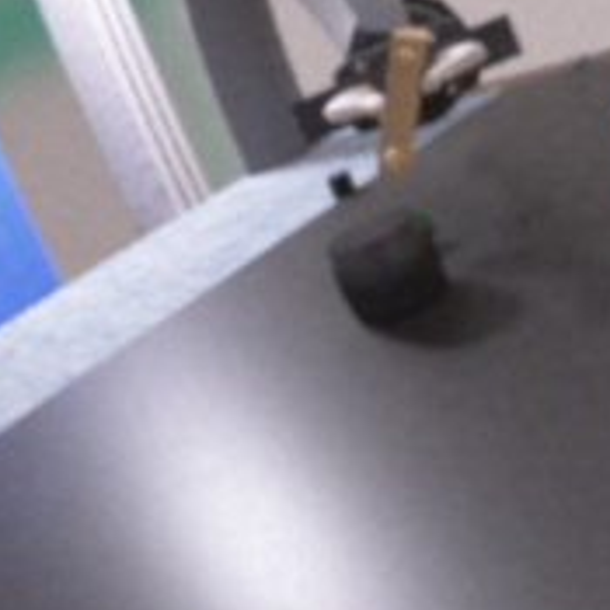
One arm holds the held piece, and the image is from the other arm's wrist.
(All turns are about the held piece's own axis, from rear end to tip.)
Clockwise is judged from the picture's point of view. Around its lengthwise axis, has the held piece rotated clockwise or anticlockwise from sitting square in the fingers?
Clockwise
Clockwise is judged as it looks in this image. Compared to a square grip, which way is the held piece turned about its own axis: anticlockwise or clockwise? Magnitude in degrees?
30 deg clockwise
